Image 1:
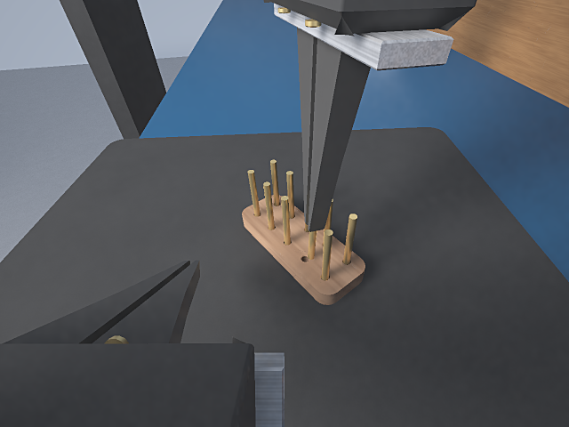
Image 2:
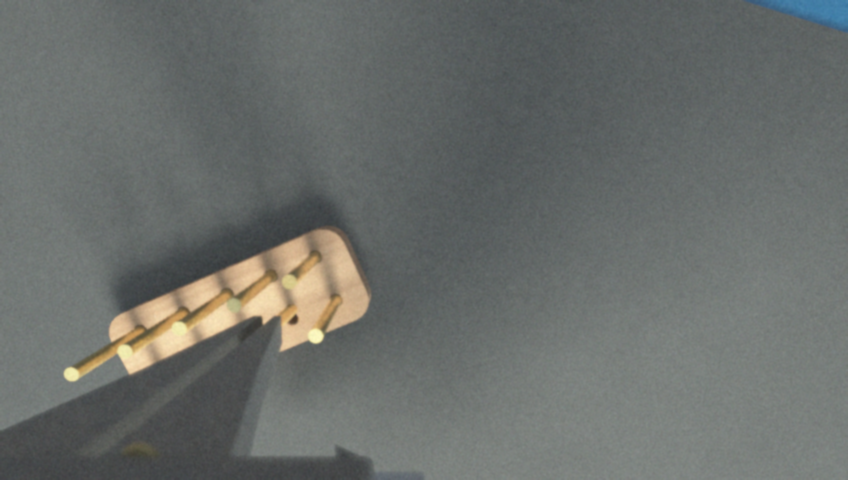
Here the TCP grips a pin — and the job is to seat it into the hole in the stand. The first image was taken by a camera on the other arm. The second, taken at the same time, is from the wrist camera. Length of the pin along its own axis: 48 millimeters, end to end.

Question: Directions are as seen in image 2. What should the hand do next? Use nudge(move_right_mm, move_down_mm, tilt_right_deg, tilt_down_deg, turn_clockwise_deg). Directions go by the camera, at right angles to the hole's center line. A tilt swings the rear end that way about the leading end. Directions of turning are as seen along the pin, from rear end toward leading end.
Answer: nudge(-0.1, 3.8, 1, 3, 0)
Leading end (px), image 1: (310, 256)
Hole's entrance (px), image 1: (305, 258)
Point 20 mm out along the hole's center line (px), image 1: (305, 237)
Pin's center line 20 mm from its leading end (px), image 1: (312, 234)
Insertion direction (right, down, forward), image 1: [0.05, 0.73, 0.68]
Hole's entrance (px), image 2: (292, 318)
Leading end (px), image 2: (291, 309)
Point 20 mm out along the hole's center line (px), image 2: (277, 337)
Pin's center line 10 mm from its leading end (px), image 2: (284, 316)
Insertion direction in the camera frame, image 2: [-0.02, -0.16, 0.99]
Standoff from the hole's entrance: 0 mm
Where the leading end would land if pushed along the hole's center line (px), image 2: (291, 309)
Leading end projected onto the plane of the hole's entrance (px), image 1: (310, 257)
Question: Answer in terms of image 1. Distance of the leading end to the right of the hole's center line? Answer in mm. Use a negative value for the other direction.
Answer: 4
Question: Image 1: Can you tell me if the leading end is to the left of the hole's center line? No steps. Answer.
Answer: No
